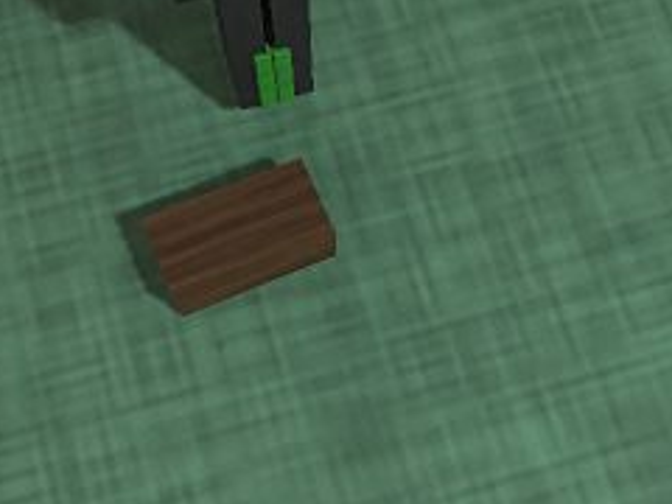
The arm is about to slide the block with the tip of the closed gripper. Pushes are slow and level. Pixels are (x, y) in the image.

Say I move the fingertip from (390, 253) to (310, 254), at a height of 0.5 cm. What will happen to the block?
It slides along with almost no turn.
